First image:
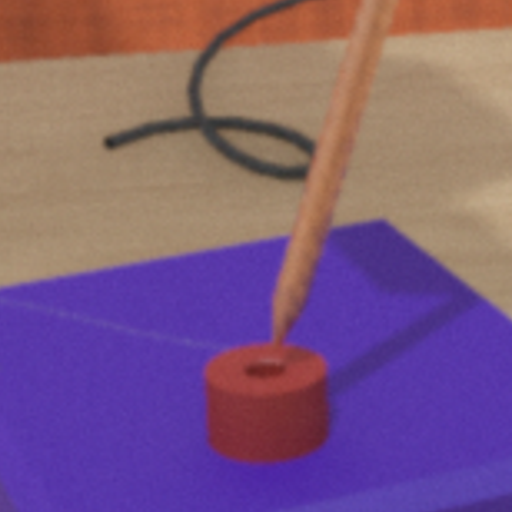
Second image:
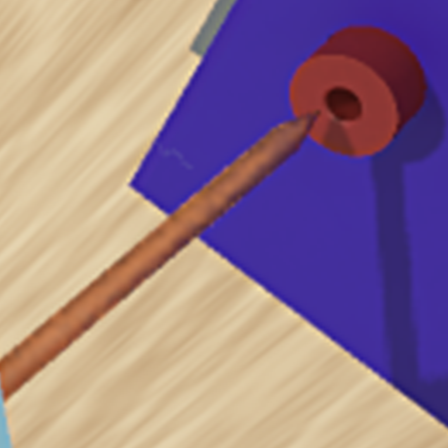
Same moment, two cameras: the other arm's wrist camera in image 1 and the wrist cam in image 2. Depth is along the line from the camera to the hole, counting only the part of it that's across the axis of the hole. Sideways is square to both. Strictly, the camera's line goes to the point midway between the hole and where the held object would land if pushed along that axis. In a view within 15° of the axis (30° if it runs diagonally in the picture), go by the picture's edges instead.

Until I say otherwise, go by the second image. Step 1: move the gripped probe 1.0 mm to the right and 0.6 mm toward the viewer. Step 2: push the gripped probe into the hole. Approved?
Not yet. Swing the gripped probe's tail end 4° to the right and 18° toward the viewer, pivoting on its tip. Then make that move, and guide it straight in.
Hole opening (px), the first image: (265, 368)
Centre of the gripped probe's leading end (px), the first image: (275, 349)
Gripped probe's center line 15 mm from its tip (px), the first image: (335, 146)
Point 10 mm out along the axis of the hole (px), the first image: (259, 229)
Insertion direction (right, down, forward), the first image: [0.04, 0.99, 0.16]
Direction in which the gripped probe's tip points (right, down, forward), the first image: [-0.27, 0.95, 0.15]
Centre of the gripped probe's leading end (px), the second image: (318, 111)
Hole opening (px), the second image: (342, 105)
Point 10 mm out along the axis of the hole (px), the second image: (279, 169)
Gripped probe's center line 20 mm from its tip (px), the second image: (132, 269)
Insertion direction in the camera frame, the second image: [0.63, -0.45, 0.63]
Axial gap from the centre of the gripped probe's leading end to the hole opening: 1.7 mm
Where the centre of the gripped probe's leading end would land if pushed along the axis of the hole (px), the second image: (328, 101)
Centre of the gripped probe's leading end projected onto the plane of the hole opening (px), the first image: (276, 372)
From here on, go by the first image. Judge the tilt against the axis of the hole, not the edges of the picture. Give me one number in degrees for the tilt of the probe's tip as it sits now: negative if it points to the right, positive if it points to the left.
+18°
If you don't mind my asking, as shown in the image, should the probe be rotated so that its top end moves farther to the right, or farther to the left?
Its top end should move 18° farther to the left.
